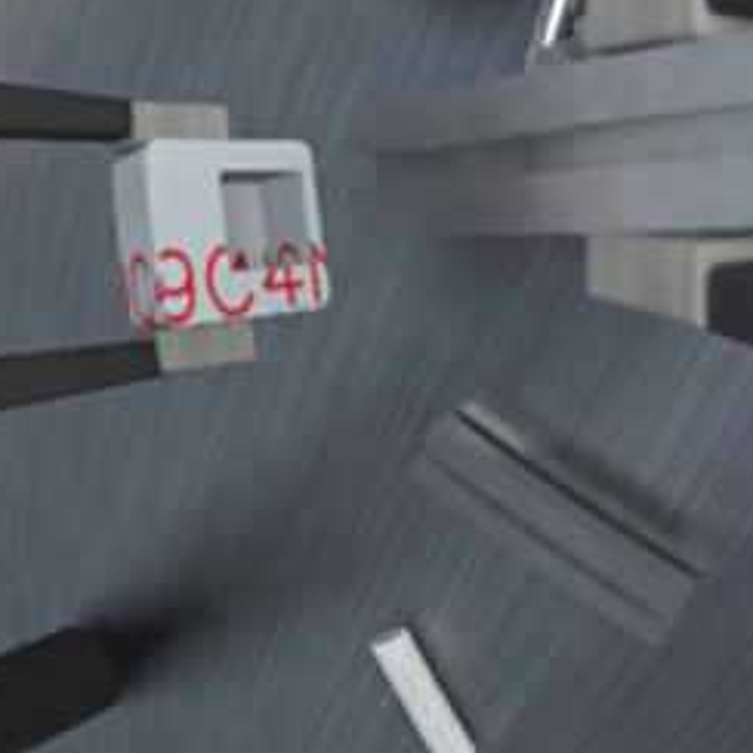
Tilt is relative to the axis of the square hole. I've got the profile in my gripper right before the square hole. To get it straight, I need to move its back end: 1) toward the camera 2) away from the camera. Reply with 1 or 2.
2

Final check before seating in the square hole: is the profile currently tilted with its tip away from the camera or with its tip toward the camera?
It is tilted with its tip 4° away from the camera.

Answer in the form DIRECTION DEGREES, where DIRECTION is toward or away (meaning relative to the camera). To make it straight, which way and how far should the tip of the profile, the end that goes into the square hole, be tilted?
toward 4

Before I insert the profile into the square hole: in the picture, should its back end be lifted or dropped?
Lifted

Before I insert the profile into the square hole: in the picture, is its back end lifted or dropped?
Dropped

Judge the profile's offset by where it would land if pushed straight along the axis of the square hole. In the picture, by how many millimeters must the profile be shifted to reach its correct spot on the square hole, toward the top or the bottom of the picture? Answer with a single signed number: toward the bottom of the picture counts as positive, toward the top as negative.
+2.3 mm

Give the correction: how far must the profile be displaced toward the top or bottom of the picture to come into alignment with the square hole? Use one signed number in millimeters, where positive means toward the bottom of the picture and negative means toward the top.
+2.3 mm

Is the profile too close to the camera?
Yes.

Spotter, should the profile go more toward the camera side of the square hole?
No
